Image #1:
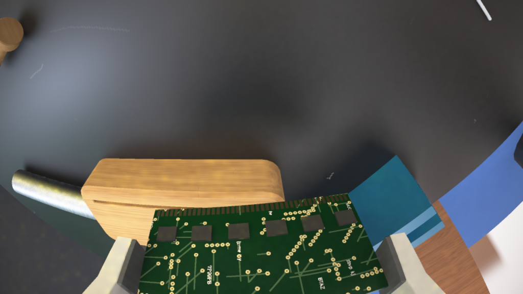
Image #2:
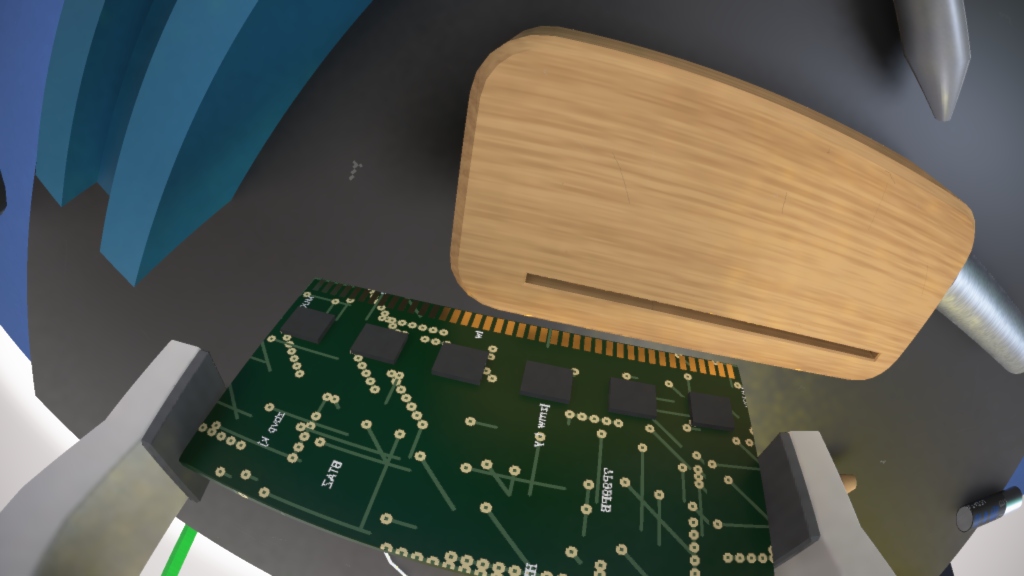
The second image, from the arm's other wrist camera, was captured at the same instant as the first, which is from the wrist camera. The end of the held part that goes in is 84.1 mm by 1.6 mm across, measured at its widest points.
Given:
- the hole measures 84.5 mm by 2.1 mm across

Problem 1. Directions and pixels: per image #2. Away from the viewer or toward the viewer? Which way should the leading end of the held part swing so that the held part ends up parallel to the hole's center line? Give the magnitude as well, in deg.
1 degree toward

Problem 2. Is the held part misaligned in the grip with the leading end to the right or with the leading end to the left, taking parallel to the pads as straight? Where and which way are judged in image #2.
right

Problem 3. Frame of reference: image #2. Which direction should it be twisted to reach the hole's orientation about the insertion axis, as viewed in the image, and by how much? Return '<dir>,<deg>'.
clockwise,3

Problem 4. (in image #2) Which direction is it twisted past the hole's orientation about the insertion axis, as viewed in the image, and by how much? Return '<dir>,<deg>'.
counterclockwise,3

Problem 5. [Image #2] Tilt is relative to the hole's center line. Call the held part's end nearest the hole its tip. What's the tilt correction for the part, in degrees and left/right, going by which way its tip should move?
3° left
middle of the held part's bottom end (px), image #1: [252, 205]
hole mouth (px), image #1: [164, 207]
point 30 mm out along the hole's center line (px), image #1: [148, 265]
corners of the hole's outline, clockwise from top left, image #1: [95, 200], [251, 208], [251, 211], [96, 203]
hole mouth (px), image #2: [737, 325]
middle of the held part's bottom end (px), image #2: [522, 325]
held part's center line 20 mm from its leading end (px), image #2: [500, 411]
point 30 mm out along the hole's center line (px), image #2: [779, 457]
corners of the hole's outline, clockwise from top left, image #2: [535, 276], [875, 353], [870, 359], [533, 285]
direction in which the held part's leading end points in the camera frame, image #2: [0.18, -0.59, 0.79]
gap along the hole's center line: 3.6 mm
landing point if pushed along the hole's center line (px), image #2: [524, 312]
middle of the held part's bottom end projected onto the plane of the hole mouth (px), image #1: [252, 198]
